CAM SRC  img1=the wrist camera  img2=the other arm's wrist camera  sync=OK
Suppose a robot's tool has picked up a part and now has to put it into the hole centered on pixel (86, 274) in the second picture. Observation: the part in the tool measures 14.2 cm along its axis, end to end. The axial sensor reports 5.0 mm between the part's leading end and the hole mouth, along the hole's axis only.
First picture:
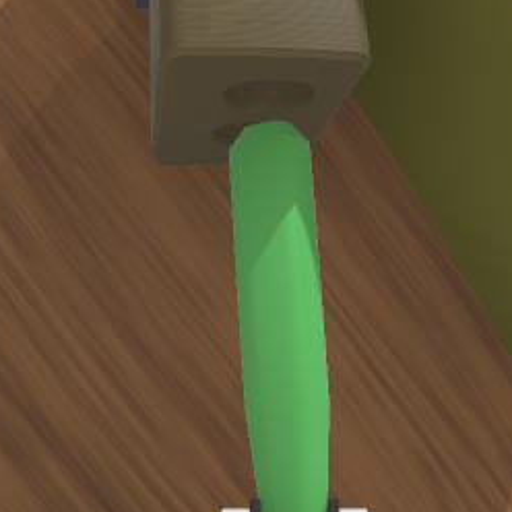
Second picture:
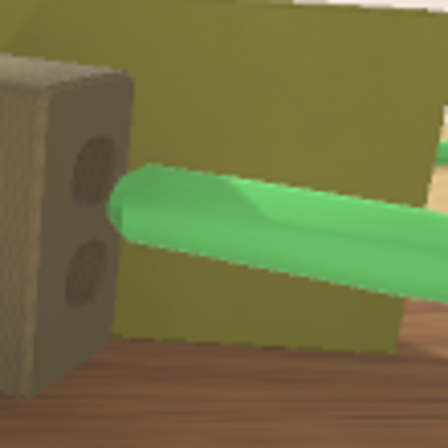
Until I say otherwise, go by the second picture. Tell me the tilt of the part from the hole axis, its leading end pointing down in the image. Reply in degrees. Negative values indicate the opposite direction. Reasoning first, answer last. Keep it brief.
Leading end at (118, 198)
50 mm back along its center line: (412, 252)
If it were straight, that would be at (412, 252)
The difference has a component of 0.0 px down in the image
At about 6.6 px/mm, that's 0.0 / 6.6 = 0.0 mm
Its tail end leans asin(0.0 / 50) = 0° that way
Answer: 0
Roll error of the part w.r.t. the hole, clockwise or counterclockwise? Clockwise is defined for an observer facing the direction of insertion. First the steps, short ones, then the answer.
Across its leading end, its midline runs from (108, 216) to (129, 181)
Matched to the hole, that would run from (107, 203) to (129, 194)
So it's rolled about 31° counterclockwise
Answer: counterclockwise
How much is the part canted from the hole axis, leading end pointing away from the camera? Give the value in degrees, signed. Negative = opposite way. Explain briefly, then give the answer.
If it were straight, the part would be seen about 67° from end-on
It's seen about 67° from end-on
Its tail end leans 67 - 67 = 0°
Answer: 0
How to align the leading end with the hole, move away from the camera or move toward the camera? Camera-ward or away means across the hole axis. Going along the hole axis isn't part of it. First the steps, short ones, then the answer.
The second picture: leading end at (118, 198), hole at (86, 274)
The first picture: leading end at (267, 128), hole at (252, 134)
Let g be the gap along the axis, d the offset away from the second picture's camera, and s the offset downward in the second picture
s ≈ -14.3 mm
In the second picture it looks 2.6 mm out along the axis: 0.91 g + 0.41 d + 0.02 s = 2.6
In the first picture it looks 2.8 mm across the axis (right is positive): 0.89 d - 0.46 s = 2.8
Solving: g = 5.1 mm, d = -4.2 mm
Answer: away
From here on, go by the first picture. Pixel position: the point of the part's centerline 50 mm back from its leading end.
(286, 398)
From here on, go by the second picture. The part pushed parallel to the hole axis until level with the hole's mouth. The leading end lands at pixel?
(93, 193)
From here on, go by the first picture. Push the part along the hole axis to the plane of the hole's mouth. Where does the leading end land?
(265, 104)
